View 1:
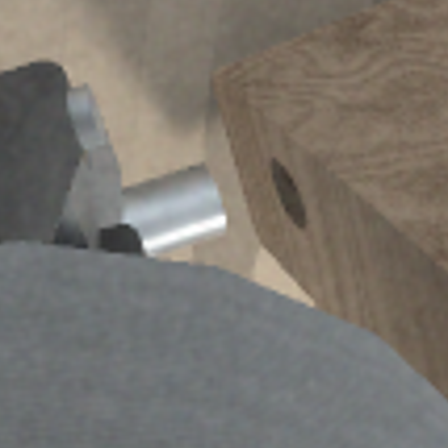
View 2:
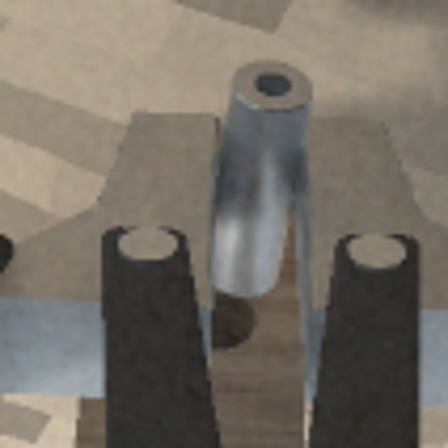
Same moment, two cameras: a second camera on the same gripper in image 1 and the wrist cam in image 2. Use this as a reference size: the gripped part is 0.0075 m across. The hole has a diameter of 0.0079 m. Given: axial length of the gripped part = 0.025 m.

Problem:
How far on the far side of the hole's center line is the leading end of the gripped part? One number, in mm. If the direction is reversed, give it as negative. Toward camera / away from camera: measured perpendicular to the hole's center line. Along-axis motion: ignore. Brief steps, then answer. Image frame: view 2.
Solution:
View 2: tip at (243, 269), hole at (219, 319)
View 1: tip at (213, 198), hole at (288, 194)
Let g be the gap along the axis, d the offset away from view 2's camera, and s the offset to the right in view 2
s ≈ 2.1 mm
In view 2 it looks 5.4 mm out along the axis: 0.59 g + 0.81 d - 0.01 s = 5.4
In view 1 it looks 6.9 mm out along the axis: 0.97 g + 0.21 d - 0.14 s = 6.9
Solving: g = 7.1 mm, d = 1.5 mm
Final answer: +1.5

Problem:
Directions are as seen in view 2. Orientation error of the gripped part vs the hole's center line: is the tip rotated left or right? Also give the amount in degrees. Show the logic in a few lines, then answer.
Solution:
Tip at (243, 269)
20 mm back along its center line: (265, 126)
If it were straight, that would be at (254, 136)
The difference has a component of 11.2 px right
At about 10.81 px/mm, that's 11.2 / 10.81 = 1.0 mm
Its back end leans asin(1.0 / 20) = 3° that way, so its tip points left
Final answer: left, 3°

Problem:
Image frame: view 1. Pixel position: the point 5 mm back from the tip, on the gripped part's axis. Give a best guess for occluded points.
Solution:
(165, 213)

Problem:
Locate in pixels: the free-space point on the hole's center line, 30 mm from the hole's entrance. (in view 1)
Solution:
(9, 313)

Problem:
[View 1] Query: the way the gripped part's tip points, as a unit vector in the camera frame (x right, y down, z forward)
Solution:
[0.95, -0.31, 0.05]

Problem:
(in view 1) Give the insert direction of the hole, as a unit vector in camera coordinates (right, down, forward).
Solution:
[0.92, -0.39, 0.09]

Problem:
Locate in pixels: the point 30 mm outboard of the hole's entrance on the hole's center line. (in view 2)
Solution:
(231, 124)

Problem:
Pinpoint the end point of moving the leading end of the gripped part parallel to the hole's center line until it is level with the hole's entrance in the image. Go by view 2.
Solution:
(239, 309)

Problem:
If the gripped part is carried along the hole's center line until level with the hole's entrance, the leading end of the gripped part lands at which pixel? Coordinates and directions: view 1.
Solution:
(277, 170)
